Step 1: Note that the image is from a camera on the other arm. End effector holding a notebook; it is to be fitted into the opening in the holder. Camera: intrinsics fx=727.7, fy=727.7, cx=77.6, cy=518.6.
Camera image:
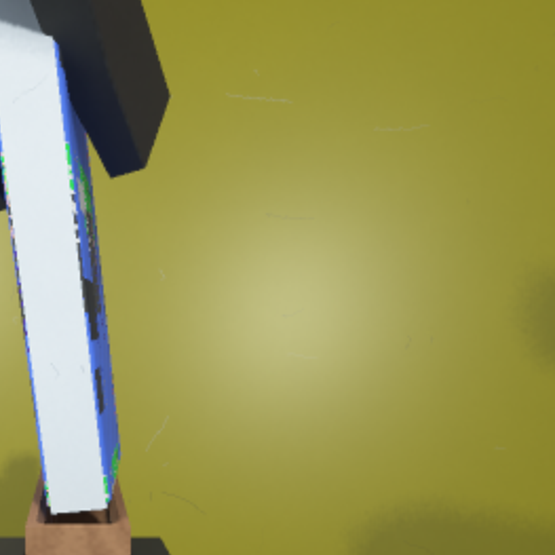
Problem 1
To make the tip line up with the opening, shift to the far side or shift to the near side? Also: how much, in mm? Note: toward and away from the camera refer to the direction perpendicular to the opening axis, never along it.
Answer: Hard to tell from this view: probably between 6.0 mm to the near side and 4.0 mm to the far side. I'd look again from closer, or from another side.
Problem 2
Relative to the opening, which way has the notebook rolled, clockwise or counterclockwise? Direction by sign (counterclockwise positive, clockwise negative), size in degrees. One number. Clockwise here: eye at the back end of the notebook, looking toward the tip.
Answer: -5.5
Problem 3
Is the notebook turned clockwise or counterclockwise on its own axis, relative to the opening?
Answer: Clockwise
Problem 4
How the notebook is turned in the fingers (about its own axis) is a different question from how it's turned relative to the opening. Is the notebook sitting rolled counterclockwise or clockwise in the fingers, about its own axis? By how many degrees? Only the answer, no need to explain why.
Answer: 26.4° counterclockwise
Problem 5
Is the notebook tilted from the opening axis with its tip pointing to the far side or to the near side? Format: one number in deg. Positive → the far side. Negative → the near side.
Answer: 0.3
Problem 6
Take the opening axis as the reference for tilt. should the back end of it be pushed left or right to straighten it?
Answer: right
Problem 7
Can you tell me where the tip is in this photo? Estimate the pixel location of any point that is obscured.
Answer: (89, 481)
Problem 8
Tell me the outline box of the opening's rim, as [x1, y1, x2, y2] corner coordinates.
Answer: [43, 470, 112, 522]
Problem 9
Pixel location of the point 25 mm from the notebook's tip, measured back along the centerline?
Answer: (77, 377)
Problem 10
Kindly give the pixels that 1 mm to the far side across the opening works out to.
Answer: 0.9
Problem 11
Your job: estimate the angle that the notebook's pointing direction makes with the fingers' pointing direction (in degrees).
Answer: 44.2
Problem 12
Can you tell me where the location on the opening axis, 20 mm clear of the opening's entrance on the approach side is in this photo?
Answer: (78, 409)
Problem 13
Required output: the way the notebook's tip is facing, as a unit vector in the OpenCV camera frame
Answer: [0.12, 0.96, 0.25]
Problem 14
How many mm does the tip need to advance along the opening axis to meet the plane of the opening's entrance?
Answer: 2.6 mm
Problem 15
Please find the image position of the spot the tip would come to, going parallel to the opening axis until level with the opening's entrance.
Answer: (89, 491)
